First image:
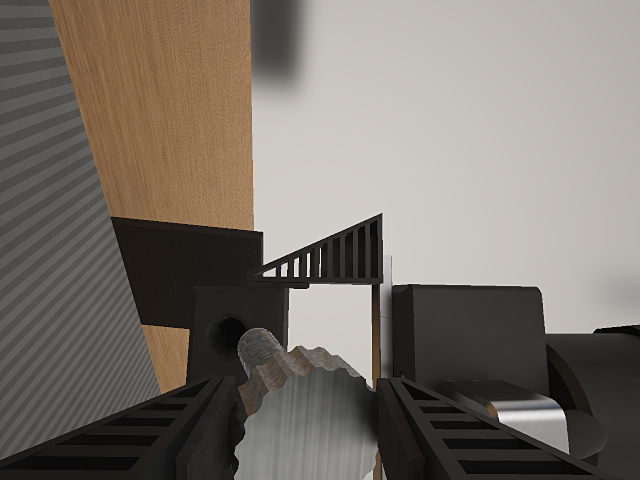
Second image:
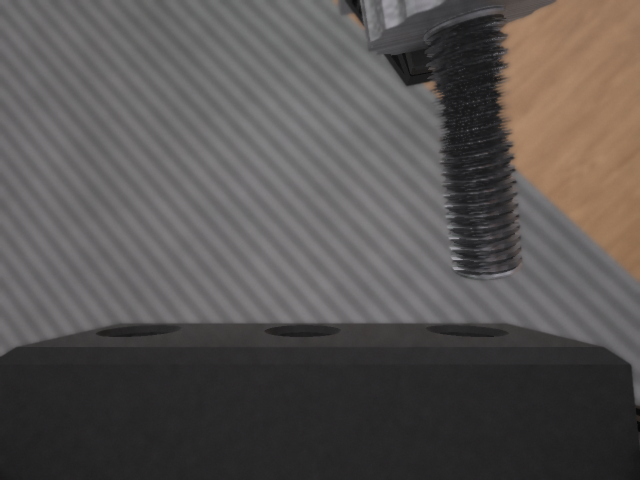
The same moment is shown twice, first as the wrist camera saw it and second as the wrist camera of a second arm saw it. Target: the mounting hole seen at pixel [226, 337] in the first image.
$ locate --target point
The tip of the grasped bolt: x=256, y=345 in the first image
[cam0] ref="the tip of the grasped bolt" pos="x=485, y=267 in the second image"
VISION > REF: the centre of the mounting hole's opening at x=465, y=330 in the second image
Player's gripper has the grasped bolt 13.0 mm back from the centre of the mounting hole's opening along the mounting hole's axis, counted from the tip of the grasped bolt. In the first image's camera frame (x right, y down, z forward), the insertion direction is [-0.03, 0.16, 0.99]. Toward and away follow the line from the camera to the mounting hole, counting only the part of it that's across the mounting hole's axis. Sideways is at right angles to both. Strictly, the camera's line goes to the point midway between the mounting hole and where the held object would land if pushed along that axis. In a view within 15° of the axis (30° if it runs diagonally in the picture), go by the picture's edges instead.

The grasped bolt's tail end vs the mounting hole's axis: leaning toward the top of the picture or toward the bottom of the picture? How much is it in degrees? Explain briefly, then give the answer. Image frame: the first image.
Tip at x=256, y=345
50 mm back along its center line: x=315, y=444
If it were straight, that would be at x=209, y=387
The difference has a component of 66.4 px toward the bottom of the picture
At about 6.14 px/mm, that's 66.4 / 6.14 = 10.8 mm
Its tail end leans asin(10.8 / 50) = 12° that way, so its tip points toward the top of the picture
Answer: down, 12 degrees
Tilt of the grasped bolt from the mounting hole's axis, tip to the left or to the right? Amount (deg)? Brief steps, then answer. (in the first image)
Tip at x=256, y=345
50 mm back along its center line: x=315, y=444
If it were straight, that would be at x=209, y=387
The difference has a component of 103.1 px to the right
At about 5.77 px/mm, that's 103.1 / 5.77 = 17.9 mm
Its tail end leans asin(17.9 / 50) = 21° that way, so its tip points to the left
Answer: left, 21 degrees
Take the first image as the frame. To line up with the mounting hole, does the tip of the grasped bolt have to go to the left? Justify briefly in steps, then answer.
Tip at x=256, y=345, mounting hole at x=226, y=337
Gap along the axis ≈ 13.0 mm
Pushed straight in, it lands at x=261, y=339
Its miss has a component of 35.0 px to the right
Scale that way ≈ 2.88 px/mm
Offset = 35.0 / 2.88 = 12.2 mm
Answer: yes
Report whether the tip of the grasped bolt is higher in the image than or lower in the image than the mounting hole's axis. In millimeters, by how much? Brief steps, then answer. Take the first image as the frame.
Tip at x=256, y=345, mounting hole at x=226, y=337
Gap along the axis ≈ 13.0 mm
Pushed straight in, it lands at x=261, y=339
Its miss has a component of 3.0 px toward the bottom of the picture
Scale that way ≈ 2.95 px/mm
Offset = 3.0 / 2.95 = 1.0 mm
Answer: lower, 1.0 mm
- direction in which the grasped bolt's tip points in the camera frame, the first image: [-0.38, -0.07, 0.92]
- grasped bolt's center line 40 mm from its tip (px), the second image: x=462, y=22
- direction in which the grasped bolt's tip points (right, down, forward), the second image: [0.21, 0.94, 0.26]
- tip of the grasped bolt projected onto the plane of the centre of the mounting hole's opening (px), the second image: x=489, y=341
